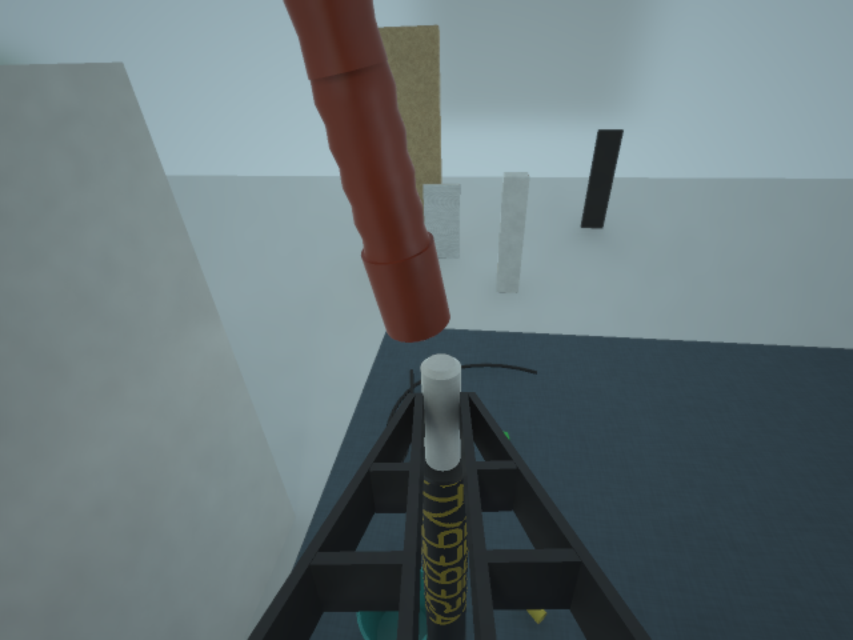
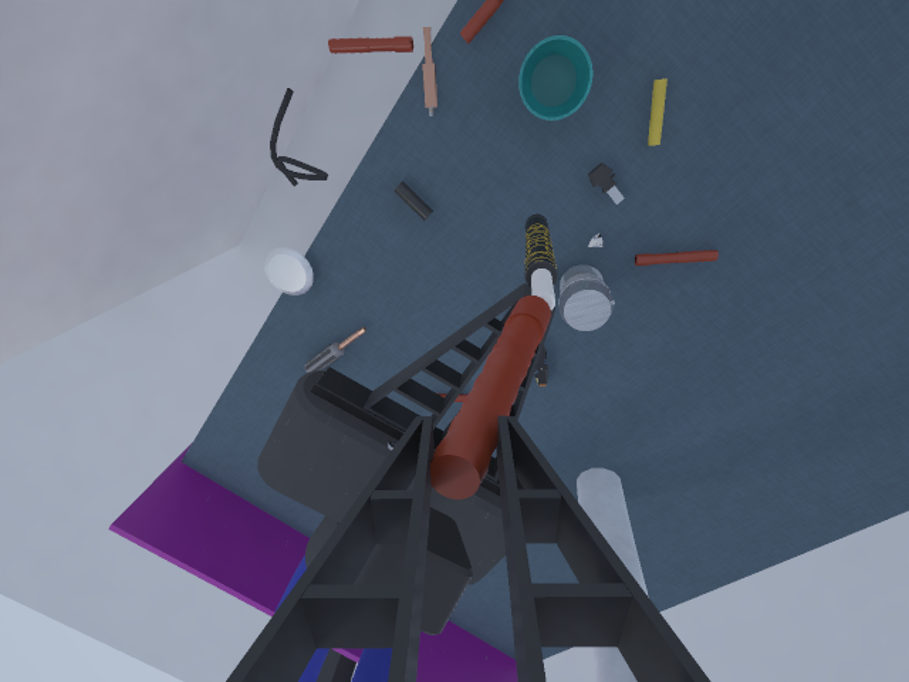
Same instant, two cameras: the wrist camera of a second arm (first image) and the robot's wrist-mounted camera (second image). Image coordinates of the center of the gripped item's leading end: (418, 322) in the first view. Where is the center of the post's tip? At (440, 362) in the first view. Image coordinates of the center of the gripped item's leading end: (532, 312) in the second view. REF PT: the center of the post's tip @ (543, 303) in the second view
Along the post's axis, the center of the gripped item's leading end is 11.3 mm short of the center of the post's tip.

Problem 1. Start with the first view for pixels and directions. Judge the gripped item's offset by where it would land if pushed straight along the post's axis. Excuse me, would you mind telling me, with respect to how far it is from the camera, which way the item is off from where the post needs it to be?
Too near the camera
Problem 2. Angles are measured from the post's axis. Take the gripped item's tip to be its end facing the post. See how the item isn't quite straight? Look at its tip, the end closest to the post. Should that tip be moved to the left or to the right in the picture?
Left
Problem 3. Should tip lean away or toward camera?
toward
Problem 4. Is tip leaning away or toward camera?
away
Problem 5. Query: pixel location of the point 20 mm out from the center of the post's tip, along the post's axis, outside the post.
(439, 279)
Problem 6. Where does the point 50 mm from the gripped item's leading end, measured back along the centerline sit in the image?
(334, 19)
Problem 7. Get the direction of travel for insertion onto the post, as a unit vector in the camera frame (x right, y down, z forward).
[0.02, 0.86, 0.52]
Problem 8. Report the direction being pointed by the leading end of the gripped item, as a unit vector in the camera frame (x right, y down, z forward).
[0.19, 0.79, 0.58]
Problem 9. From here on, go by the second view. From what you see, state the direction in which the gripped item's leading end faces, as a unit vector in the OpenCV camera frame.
[0.32, -0.43, 0.84]
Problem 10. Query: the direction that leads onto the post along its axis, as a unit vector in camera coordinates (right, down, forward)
[0.13, -0.46, 0.88]
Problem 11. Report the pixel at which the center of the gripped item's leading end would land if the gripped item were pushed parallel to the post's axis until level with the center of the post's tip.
(532, 300)
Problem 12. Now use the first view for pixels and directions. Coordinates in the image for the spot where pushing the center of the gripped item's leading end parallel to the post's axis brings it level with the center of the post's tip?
(420, 366)
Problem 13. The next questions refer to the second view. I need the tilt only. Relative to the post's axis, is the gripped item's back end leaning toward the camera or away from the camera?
toward
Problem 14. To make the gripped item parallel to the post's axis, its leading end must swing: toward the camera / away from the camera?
toward
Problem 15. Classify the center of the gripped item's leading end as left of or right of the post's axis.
left
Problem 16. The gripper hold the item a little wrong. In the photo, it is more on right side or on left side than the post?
Left side
